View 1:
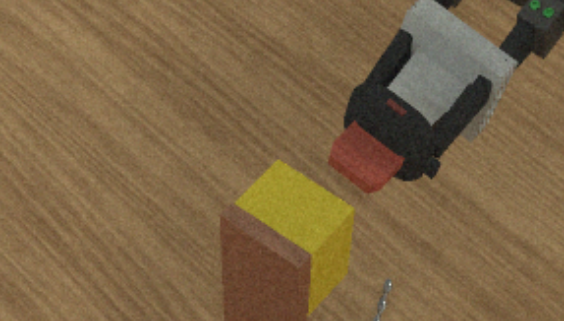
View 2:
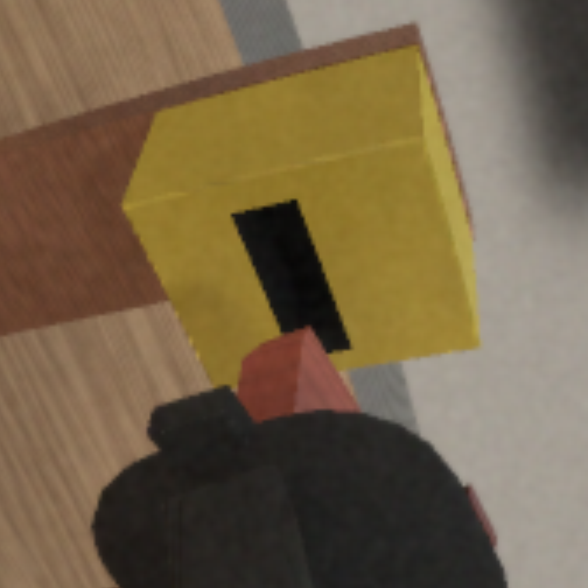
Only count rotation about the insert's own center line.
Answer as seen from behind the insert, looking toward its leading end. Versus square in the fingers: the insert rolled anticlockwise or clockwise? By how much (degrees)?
9° anticlockwise

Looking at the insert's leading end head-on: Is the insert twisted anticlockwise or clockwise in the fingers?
Clockwise

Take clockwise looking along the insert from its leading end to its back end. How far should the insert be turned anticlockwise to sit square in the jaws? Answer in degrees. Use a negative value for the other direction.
9

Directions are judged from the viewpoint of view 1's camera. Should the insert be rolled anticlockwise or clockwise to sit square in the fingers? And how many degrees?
9° anticlockwise
